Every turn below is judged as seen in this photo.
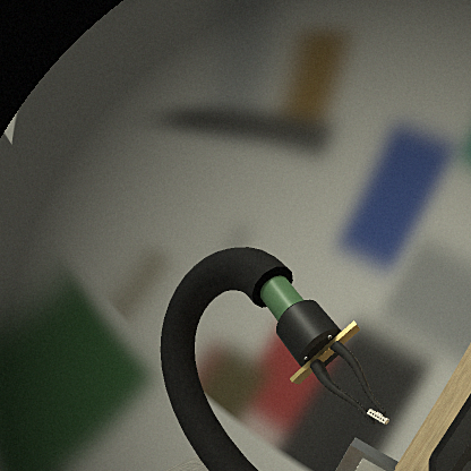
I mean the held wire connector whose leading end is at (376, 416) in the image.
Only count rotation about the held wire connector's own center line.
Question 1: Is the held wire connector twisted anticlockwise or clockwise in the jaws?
Anticlockwise
